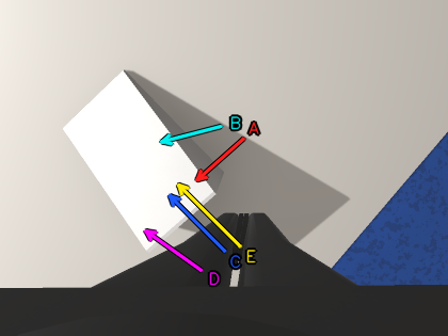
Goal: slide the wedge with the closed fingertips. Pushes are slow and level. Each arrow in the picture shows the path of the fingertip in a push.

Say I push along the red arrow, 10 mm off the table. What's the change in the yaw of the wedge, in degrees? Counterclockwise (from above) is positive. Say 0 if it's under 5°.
-21
